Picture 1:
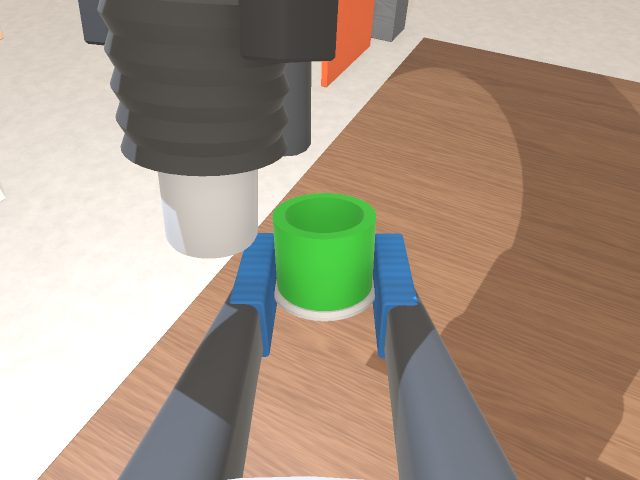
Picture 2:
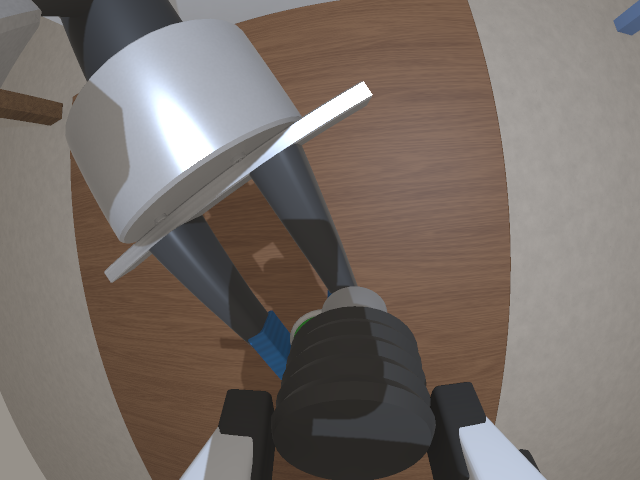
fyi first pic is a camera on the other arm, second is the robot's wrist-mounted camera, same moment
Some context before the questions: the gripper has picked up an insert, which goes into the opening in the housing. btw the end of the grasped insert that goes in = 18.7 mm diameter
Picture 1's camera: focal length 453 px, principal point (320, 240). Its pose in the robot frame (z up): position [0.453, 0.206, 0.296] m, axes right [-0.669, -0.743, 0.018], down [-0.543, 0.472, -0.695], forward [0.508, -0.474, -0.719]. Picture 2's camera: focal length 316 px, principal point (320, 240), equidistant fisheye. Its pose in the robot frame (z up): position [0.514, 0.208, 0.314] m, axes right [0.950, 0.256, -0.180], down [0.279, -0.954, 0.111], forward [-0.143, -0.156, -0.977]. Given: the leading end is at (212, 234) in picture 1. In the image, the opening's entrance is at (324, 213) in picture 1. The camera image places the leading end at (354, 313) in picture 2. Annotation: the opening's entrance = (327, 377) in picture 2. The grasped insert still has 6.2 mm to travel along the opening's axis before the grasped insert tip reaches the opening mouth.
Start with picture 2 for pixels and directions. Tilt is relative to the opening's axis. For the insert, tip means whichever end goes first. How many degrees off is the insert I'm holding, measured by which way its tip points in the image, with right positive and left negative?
5°
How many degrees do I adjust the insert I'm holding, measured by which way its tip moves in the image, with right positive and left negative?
-5°
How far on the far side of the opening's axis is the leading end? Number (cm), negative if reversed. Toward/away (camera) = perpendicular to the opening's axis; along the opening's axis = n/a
-3.0
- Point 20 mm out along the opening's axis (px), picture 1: (323, 137)
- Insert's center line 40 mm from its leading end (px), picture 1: (200, 25)
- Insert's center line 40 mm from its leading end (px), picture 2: (352, 428)
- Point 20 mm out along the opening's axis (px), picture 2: (328, 420)
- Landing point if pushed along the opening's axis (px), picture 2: (352, 302)
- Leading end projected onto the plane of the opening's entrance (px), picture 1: (216, 259)
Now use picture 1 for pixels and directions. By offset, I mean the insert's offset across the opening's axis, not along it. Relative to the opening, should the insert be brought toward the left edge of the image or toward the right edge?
It should be brought toward the right edge.
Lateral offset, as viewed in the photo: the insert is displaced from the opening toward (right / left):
Left
